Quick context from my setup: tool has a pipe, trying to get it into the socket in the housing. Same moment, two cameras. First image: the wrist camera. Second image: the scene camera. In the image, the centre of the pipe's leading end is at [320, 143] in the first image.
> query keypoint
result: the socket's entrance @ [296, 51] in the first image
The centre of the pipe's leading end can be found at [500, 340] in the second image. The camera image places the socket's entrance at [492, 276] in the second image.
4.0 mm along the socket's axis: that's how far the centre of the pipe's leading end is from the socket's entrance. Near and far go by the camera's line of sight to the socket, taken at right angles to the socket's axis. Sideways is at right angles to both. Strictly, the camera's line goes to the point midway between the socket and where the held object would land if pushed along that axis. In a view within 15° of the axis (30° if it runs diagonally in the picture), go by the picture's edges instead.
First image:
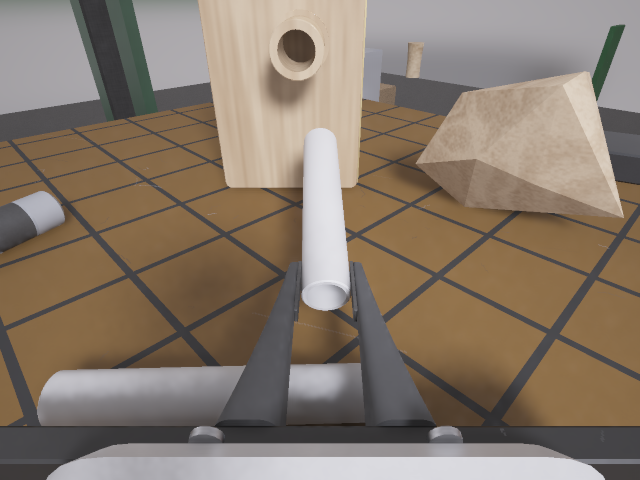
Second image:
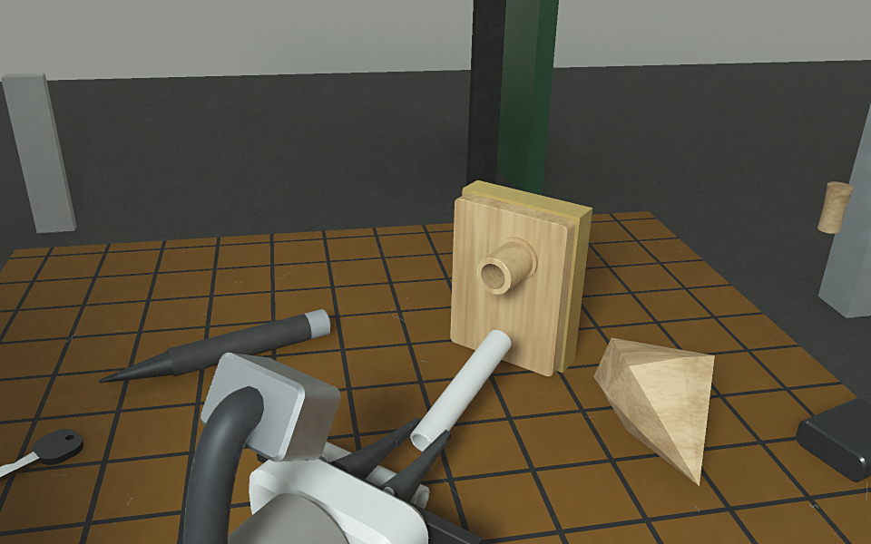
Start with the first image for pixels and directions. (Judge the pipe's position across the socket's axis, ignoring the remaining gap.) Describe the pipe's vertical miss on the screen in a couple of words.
Too far down

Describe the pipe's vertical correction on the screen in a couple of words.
Move it up

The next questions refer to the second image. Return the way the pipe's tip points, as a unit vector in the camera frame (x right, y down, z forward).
[0.52, -0.56, 0.65]

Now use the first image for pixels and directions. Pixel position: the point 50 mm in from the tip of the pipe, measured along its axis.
[323, 225]

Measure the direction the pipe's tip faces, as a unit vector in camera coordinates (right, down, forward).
[-0.03, -0.71, 0.70]

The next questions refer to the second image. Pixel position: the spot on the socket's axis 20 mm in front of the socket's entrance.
[473, 291]

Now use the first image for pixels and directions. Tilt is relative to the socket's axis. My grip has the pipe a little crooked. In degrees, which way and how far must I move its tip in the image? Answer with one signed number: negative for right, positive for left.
-2°

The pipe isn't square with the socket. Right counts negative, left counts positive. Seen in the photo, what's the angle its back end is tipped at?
-2°

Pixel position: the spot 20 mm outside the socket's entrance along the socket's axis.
[292, 58]

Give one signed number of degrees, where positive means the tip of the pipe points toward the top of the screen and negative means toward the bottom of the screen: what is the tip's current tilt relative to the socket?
12

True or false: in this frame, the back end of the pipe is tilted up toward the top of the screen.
False

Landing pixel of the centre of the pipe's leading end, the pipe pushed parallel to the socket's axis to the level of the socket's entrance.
[320, 139]

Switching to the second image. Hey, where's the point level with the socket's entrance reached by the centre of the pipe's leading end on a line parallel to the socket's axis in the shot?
[503, 336]

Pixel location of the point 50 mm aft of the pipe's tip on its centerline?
[452, 402]

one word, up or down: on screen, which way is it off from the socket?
down
